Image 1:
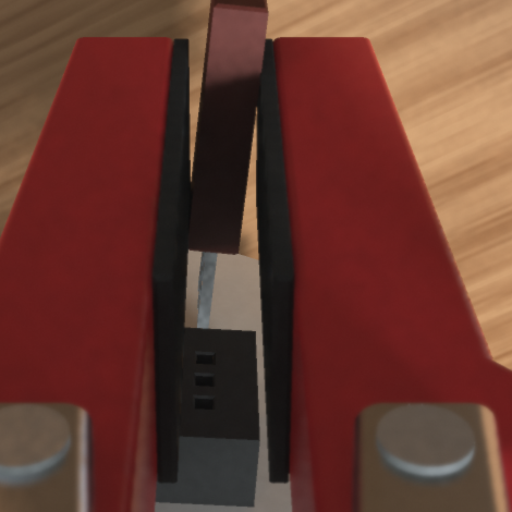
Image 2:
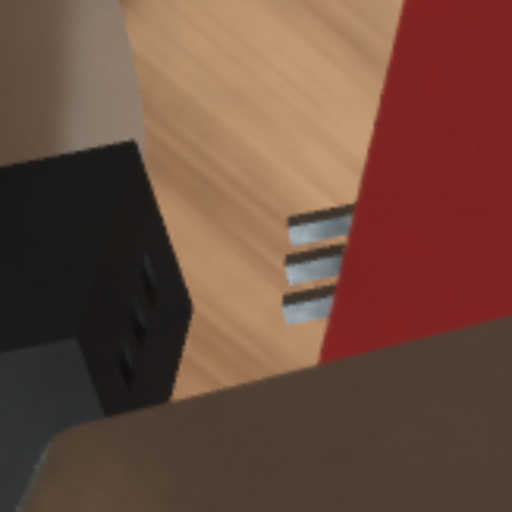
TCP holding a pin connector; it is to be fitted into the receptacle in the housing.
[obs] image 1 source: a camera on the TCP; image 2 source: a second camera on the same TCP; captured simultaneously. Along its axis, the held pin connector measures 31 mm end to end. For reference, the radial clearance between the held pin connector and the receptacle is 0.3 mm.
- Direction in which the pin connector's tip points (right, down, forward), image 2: [-0.98, 0.20, -0.02]
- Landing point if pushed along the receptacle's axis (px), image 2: (138,299)
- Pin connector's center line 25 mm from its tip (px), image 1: (232,52)
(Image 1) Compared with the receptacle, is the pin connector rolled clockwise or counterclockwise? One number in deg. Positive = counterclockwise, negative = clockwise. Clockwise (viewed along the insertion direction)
0.0
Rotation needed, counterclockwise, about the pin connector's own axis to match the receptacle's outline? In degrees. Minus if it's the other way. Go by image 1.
0.0
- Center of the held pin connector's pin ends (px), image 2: (287,270)
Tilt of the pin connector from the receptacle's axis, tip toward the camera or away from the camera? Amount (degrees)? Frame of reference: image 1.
Toward, 4.9°
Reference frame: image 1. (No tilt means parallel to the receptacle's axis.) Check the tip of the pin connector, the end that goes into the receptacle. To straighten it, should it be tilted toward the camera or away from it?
Away from it
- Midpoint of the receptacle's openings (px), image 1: (204,379)
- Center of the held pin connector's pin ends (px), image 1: (202,306)
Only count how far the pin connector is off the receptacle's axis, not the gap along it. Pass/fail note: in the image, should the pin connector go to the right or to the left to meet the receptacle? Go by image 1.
To the right
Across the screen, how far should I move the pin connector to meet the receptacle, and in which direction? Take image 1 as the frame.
0.6 mm to the right
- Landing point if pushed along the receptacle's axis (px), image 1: (198,372)
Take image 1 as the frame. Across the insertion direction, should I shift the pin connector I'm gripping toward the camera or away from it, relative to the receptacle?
I should shift it toward the camera.
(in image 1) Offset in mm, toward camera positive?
-1.0 mm
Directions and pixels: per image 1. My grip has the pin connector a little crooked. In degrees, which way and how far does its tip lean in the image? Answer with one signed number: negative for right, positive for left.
2.6°
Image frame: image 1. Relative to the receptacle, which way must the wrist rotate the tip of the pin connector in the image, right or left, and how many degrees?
Right, 2.6 degrees
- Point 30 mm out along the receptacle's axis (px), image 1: (224,90)
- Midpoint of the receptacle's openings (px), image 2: (138,322)
